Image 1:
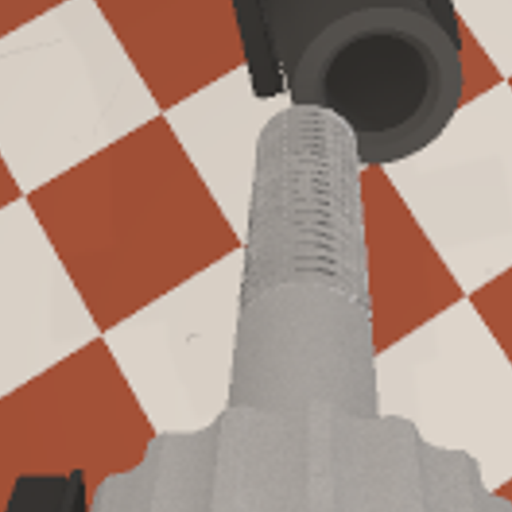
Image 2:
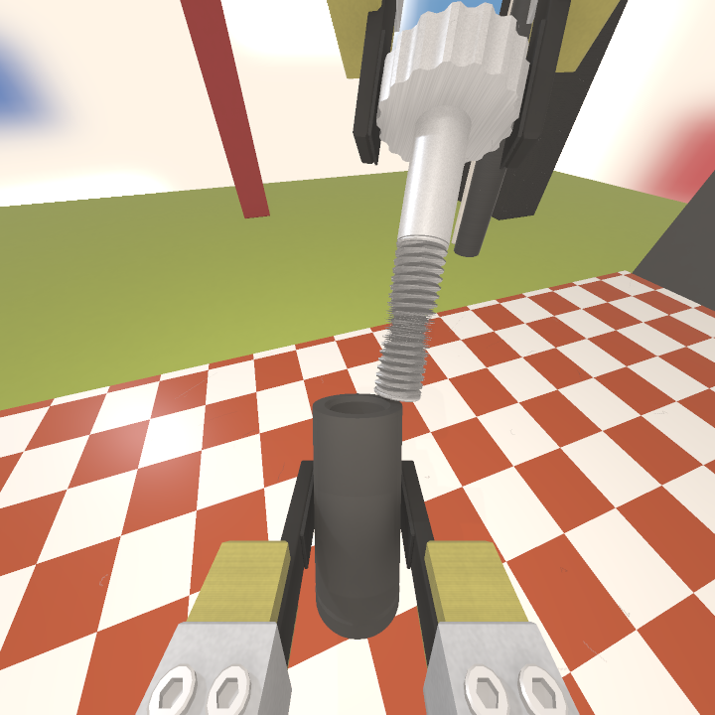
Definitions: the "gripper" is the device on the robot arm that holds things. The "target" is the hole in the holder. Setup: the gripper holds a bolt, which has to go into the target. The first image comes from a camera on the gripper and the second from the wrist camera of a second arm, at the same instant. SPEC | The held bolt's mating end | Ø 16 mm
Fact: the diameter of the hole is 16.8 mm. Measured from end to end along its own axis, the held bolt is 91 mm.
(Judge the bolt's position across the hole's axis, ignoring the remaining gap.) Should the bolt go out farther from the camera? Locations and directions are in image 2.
No
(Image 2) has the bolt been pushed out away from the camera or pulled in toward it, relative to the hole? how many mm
pushed out away from the camera, 7.6 mm
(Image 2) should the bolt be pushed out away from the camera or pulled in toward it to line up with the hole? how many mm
pulled in toward the camera, 7.6 mm
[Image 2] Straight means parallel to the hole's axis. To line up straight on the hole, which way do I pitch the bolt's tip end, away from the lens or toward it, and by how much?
Toward the lens, 2°
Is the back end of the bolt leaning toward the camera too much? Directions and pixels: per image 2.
Yes
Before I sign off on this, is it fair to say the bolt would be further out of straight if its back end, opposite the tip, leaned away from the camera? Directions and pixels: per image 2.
No
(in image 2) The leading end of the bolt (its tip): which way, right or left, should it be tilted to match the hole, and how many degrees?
Right, 8°
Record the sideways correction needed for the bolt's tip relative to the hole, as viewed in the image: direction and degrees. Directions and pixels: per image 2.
Right, 8°
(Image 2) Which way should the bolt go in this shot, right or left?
It should go left.
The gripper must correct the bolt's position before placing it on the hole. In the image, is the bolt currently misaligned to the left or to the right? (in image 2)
To the right
